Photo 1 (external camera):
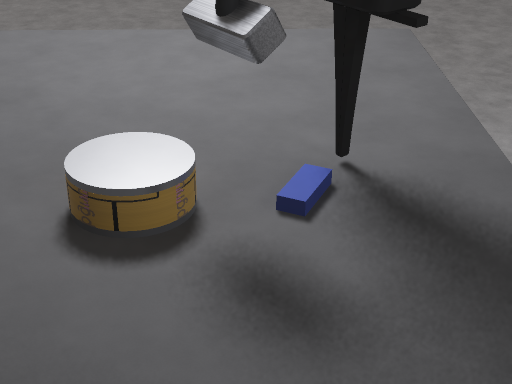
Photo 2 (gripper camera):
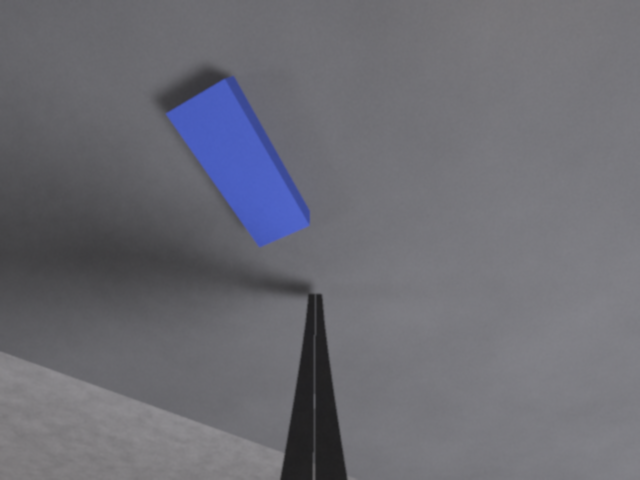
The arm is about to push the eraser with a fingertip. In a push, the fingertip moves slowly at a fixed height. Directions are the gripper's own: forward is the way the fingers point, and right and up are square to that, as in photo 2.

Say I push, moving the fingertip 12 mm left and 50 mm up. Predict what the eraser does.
It slides, and turns counterclockwise by about 10° (seen from above).
